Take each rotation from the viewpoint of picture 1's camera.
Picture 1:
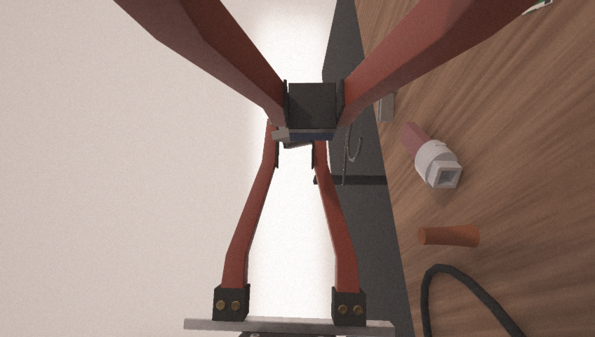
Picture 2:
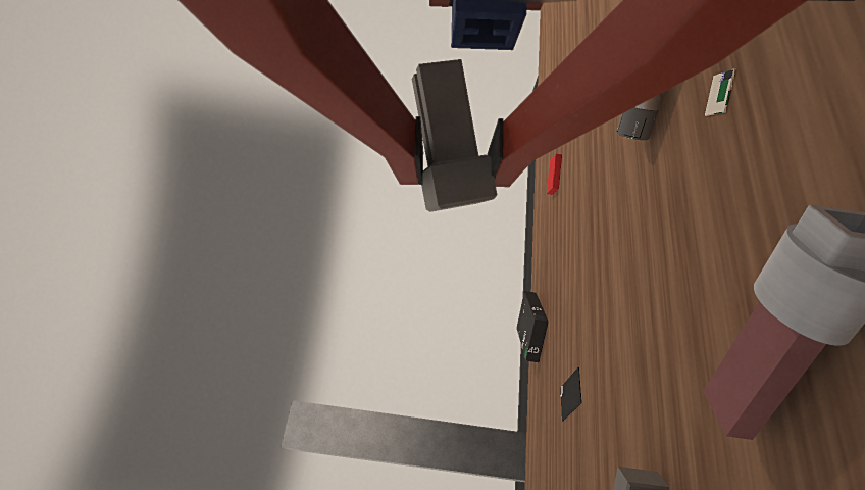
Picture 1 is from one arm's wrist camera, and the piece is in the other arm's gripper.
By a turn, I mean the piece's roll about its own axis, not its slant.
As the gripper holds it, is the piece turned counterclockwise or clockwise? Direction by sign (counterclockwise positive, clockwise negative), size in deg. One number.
13
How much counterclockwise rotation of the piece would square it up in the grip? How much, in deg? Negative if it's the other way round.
-13
